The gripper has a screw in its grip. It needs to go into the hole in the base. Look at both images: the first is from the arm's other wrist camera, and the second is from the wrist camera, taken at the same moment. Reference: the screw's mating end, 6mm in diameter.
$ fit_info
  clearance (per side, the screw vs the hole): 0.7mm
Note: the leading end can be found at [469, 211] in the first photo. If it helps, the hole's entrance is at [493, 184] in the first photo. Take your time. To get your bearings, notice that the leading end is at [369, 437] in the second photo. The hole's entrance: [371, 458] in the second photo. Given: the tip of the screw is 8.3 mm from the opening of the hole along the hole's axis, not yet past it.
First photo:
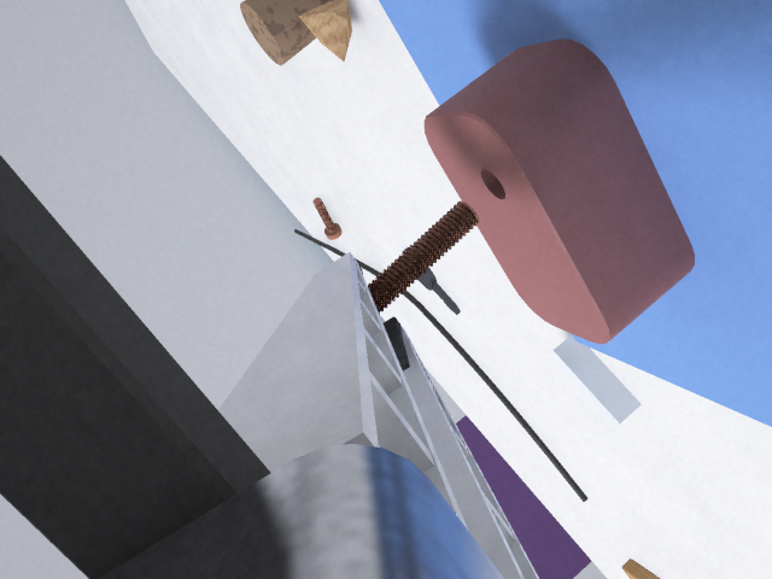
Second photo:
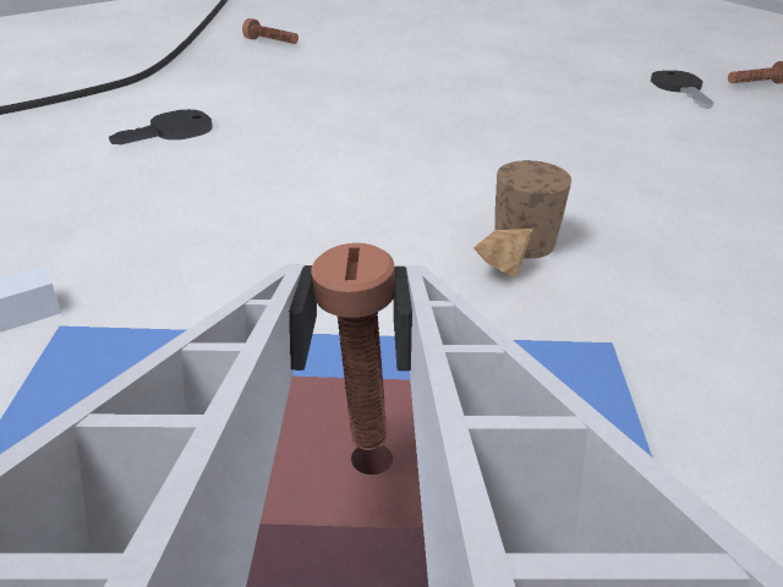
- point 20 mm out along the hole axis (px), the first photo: [416, 244]
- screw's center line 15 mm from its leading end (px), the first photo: [414, 262]
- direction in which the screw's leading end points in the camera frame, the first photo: [0.73, -0.67, 0.17]
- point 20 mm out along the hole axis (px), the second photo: [372, 372]
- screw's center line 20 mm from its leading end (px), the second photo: [360, 345]
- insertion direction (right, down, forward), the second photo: [-0.02, 0.81, 0.58]
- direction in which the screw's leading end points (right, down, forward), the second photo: [0.05, 0.80, 0.60]
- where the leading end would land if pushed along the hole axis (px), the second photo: [369, 471]
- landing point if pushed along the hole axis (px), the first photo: [501, 186]
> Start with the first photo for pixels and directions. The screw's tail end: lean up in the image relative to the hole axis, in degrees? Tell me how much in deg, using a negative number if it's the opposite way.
-4.3
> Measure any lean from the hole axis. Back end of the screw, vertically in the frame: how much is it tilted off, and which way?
4.3°, down
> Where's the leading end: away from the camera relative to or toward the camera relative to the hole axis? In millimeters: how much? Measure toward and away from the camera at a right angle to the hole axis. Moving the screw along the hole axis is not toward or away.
2.6 mm toward
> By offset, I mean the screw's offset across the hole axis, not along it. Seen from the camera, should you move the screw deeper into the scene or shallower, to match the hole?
Deeper
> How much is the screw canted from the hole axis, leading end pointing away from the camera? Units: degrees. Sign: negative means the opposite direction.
0.3
